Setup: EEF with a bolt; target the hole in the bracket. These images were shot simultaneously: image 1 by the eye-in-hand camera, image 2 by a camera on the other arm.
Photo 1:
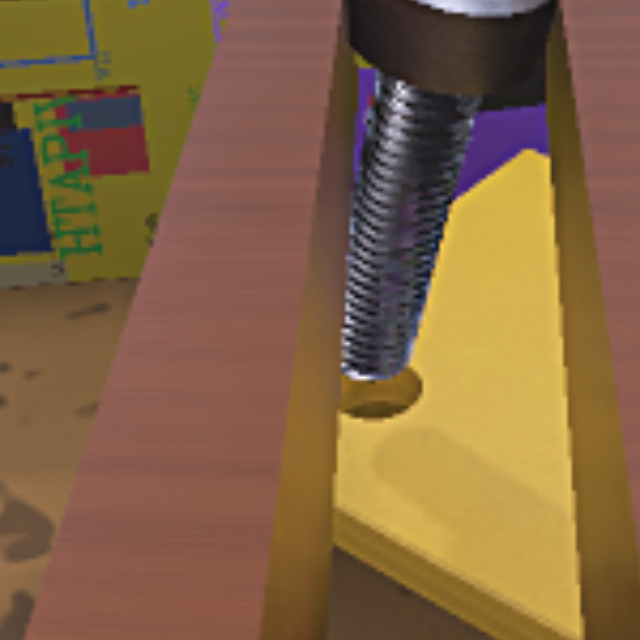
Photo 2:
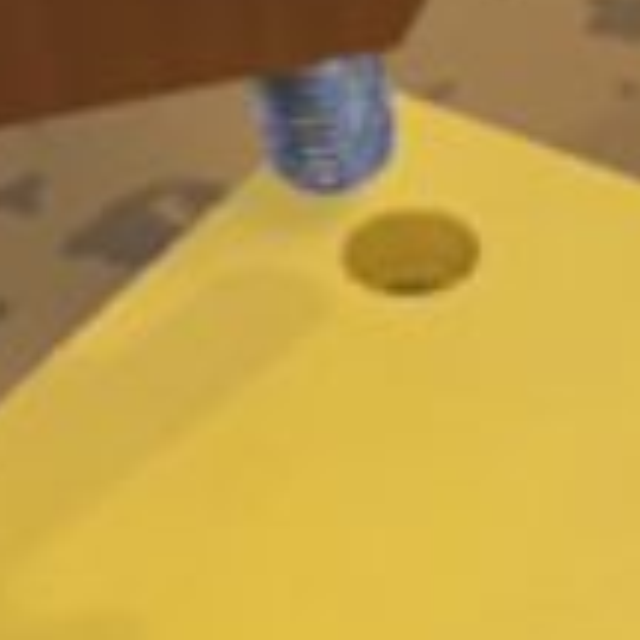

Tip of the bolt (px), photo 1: [364, 350]
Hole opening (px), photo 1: [375, 388]
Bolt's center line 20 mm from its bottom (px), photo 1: [407, 176]
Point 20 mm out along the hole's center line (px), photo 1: [360, 208]
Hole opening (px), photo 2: [410, 252]
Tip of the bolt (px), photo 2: [331, 145]
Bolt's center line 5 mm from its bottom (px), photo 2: [318, 87]
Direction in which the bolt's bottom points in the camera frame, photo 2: [0.07, 0.44, 0.90]
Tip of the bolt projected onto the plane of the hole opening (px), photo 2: [342, 256]
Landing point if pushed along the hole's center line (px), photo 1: [370, 419]
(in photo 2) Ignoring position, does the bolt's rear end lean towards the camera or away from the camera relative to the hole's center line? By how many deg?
14 degrees towards
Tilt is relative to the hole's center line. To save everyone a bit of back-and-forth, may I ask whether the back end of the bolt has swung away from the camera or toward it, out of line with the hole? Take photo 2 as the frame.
Toward
